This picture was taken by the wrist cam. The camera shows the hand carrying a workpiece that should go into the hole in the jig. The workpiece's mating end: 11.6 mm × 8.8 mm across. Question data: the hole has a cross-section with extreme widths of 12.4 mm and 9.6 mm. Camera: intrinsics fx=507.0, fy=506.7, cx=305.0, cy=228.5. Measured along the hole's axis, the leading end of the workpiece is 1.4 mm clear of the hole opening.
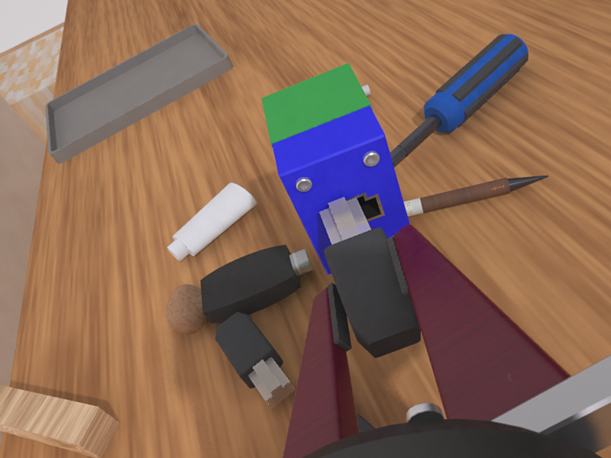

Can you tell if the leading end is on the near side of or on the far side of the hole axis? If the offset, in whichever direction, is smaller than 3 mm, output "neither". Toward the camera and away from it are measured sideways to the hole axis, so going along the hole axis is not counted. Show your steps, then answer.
Leading end at (339, 211), hole at (359, 212)
Gap along the axis ≈ 1.4 mm
Pushed straight in, it lands at (338, 208)
Its miss has a component of 11.3 px to the near side
Scale that way ≈ 2.46 px/mm
Offset = 11.3 / 2.46 = 4.6 mm
Answer: Near side
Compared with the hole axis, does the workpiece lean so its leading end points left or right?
Left
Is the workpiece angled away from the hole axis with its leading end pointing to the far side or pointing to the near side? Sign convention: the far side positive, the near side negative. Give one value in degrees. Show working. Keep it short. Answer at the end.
If it were straight, the workpiece would be seen about 42° from end-on
It's seen about 50° from end-on
Its tail end leans 50 - 42 = 8° to the far side, so its leading end points to the near side
Answer: -8
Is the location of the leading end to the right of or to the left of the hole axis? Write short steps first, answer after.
Leading end at (339, 211), hole at (359, 212)
Gap along the axis ≈ 1.4 mm
Pushed straight in, it lands at (338, 208)
Its miss has a component of 17.7 px left
Scale that way ≈ 3.33 px/mm
Offset = 17.7 / 3.33 = 5.3 mm
Answer: Left
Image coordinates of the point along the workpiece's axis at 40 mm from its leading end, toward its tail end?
(388, 324)
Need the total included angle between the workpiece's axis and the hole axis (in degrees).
9 deg
